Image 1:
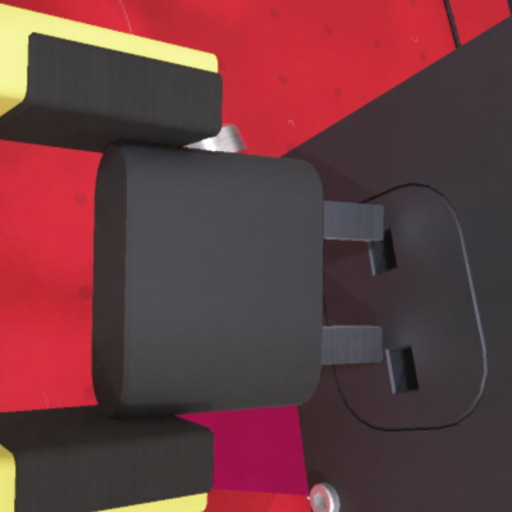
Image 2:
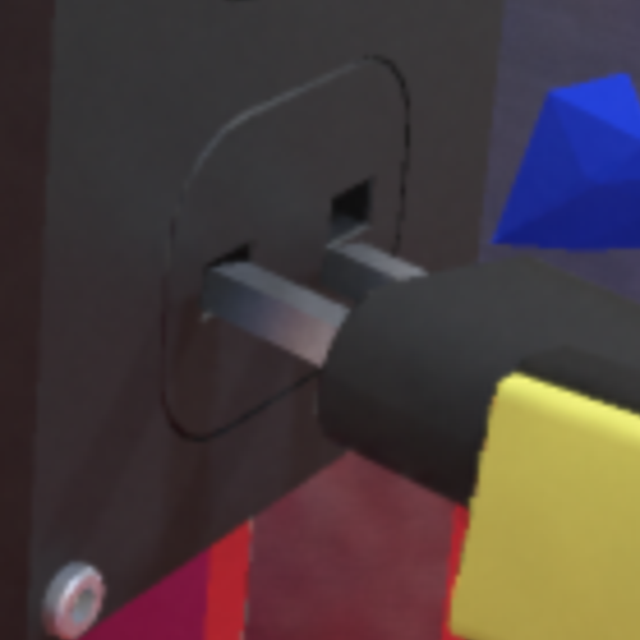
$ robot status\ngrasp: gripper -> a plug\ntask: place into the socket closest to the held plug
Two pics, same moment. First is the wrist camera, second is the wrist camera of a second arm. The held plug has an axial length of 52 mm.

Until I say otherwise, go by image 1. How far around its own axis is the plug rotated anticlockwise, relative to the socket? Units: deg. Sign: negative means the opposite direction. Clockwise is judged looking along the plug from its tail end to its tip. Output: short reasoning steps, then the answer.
Across its tip, its midline runs from (375, 360) to (377, 206)
Matched to the socket, that would run from (389, 360) to (365, 210)
So it's rolled about 14° clockwise
Final answer: -14
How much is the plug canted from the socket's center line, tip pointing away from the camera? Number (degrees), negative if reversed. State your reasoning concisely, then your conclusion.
Tip at (376, 283)
50 mm back along its center line: (122, 279)
If it were straight, that would be at (133, 277)
The difference has a component of 11.6 px further from the camera
At about 2.95 px/mm, that's 11.6 / 2.95 = 3.9 mm
Its tail end leans asin(3.9 / 50) = 4° that way, so its tip points nearer to the camera
Final answer: -4
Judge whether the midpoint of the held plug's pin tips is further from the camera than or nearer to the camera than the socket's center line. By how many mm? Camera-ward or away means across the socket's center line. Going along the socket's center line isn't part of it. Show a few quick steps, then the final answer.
Image 1: tip at (376, 283), socket at (391, 309)
Image 2: tip at (279, 271), socket at (292, 244)
Let g be the gap along the axis, d the offset away from image 1's camera, and s the offset downward in image 1
s ≈ -4.6 mm
In image 1 it looks 2.4 mm out along the axis: 0.67 g + 0.74 d + 0.02 s = 2.4
In image 2 it looks 2.9 mm across the axis (down is positive): 0.96 d - 0.28 s = 2.9
Solving: g = 1.9 mm, d = 1.7 mm
Final answer: 1.7 mm further
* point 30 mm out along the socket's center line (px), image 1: (259, 309)
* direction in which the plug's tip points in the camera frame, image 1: [0.91, 0.02, 0.42]
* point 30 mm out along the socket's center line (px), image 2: (553, 338)
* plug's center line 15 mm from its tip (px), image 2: (405, 329)
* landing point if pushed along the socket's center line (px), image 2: (263, 265)
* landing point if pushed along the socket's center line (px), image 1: (384, 283)
